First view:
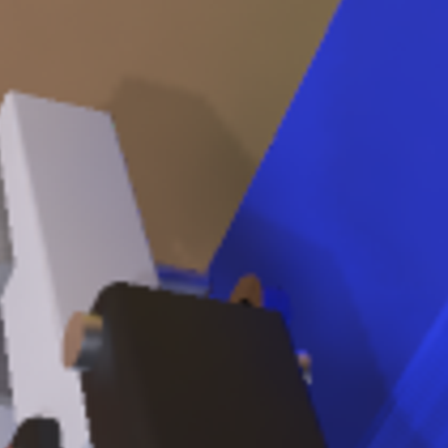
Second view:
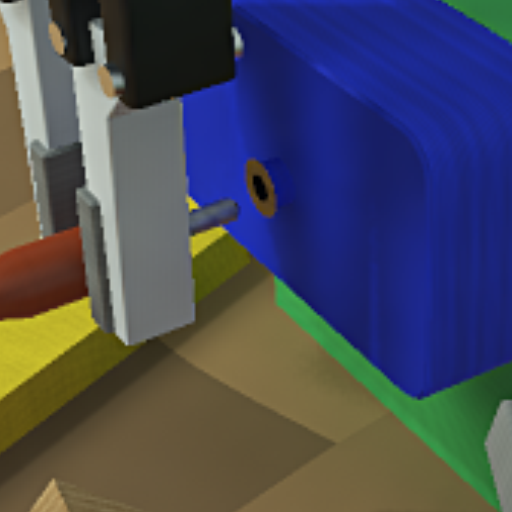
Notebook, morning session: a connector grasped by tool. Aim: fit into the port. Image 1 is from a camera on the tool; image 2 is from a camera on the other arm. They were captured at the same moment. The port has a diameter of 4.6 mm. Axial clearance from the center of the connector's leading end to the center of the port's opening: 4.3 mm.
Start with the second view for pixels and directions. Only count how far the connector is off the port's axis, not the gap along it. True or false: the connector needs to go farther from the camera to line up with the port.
False
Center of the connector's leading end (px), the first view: (206, 290)
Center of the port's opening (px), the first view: (242, 318)
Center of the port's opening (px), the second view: (260, 188)
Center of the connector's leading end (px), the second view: (235, 207)
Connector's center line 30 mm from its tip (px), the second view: (64, 268)
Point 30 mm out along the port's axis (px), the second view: (90, 247)
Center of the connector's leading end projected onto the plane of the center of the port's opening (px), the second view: (258, 199)
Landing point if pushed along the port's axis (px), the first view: (241, 296)
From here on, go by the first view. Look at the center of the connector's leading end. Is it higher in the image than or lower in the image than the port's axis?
Higher
